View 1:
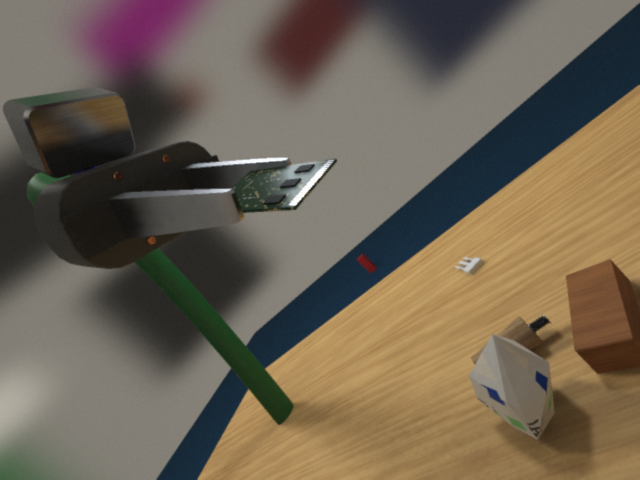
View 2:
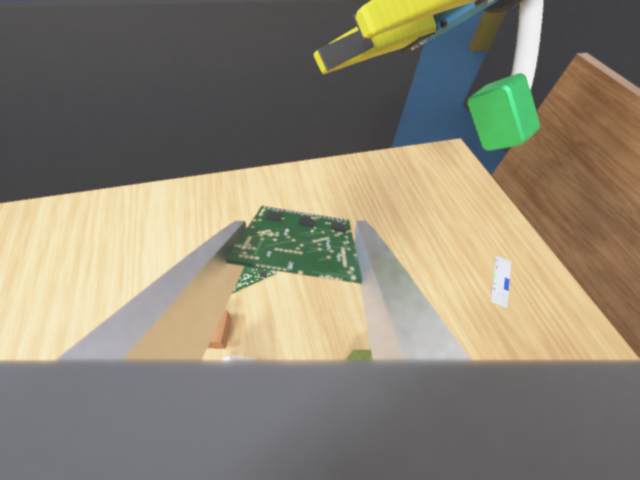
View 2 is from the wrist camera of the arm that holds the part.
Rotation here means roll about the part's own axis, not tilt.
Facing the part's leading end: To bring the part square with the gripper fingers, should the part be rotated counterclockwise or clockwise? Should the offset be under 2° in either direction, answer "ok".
clockwise

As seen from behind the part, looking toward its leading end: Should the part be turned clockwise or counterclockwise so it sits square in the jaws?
counterclockwise
